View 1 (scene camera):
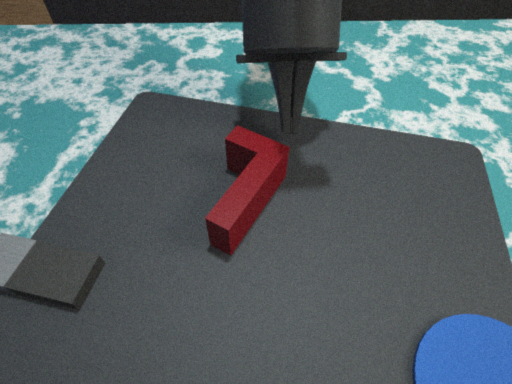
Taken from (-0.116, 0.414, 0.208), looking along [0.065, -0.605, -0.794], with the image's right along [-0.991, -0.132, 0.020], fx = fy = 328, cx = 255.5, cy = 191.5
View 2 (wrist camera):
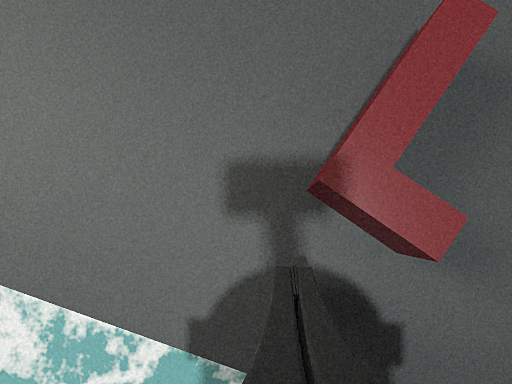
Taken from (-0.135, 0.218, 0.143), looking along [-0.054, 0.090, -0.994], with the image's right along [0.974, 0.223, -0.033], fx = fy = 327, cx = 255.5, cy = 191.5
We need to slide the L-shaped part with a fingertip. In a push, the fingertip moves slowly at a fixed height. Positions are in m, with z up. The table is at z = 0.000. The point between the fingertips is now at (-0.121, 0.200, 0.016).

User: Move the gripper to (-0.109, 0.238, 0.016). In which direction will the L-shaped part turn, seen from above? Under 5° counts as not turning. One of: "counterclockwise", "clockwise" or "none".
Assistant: none
